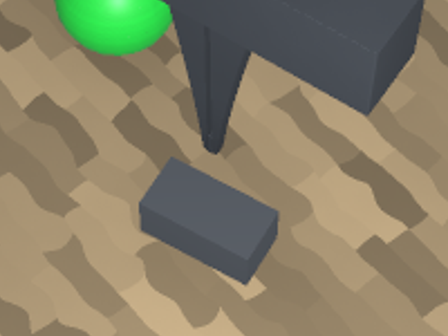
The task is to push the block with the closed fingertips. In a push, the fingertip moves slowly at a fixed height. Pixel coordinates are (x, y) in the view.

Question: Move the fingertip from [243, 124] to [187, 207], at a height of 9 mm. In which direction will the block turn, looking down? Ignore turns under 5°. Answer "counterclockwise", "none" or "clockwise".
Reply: counterclockwise
